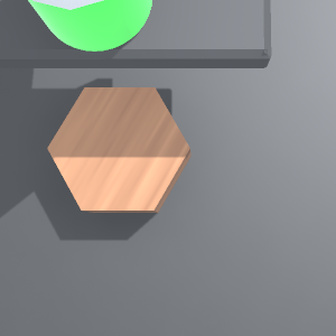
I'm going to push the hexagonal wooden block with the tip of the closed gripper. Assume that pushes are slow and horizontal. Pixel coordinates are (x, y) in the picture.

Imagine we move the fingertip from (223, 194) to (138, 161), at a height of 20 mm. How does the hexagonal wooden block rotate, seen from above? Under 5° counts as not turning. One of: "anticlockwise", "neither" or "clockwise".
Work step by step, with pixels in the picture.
In the picture, it goes mostly left.
The center of mass is at (122, 152).
The push's line passes through the center of mass.
Pushing left, through the center of mass, slides it with almost no turn.
Answer: neither
